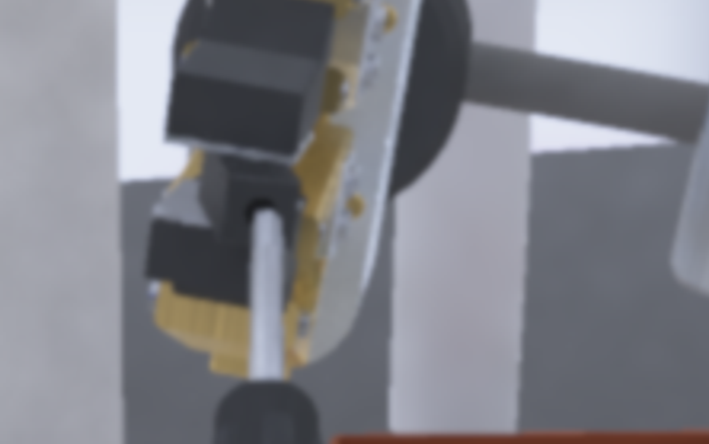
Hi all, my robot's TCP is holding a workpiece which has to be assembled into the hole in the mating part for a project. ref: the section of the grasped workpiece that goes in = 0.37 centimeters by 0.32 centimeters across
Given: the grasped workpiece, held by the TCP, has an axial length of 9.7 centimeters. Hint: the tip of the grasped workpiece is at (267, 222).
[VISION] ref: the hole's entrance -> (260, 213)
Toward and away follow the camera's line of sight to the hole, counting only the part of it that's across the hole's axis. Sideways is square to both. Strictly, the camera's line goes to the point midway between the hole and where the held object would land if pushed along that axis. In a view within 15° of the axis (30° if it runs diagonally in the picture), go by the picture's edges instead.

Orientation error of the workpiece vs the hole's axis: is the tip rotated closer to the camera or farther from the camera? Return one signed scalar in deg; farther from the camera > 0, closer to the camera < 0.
-5

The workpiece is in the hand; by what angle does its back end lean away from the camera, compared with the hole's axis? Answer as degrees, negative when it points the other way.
5

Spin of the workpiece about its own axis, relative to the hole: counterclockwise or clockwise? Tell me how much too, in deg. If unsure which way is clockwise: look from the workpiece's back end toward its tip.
Can't tell exactly from this view: probably between 4 deg clockwise and 23 deg counterclockwise. A closer look or another angle would help.

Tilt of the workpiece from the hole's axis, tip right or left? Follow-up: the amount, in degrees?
13 deg right

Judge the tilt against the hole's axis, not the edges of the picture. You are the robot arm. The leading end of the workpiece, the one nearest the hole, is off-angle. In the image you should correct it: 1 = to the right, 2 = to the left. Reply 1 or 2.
2

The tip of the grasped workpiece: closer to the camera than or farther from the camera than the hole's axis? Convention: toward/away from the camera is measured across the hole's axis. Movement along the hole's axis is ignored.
closer

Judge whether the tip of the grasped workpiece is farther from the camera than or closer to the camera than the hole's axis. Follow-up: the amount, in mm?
1 mm closer
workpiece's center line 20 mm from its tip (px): (266, 296)
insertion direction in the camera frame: [-0.18, -0.34, 0.92]
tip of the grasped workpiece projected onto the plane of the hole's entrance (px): (256, 204)
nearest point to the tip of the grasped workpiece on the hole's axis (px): (271, 231)
